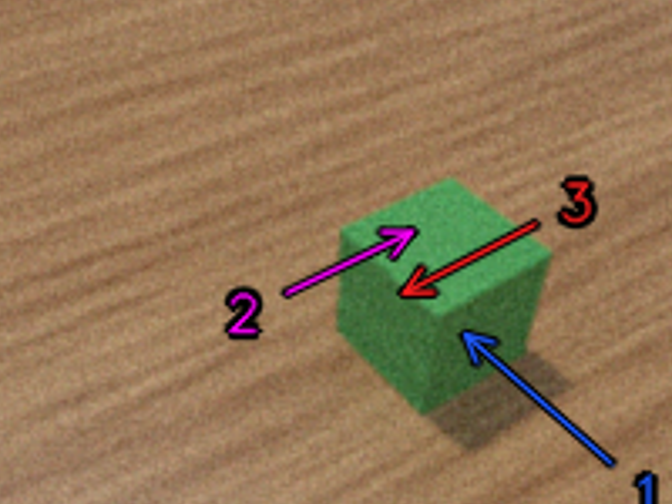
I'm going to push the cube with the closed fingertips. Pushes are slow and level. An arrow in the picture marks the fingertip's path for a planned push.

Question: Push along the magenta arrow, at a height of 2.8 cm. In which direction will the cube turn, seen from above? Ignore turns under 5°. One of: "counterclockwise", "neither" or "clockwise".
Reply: clockwise
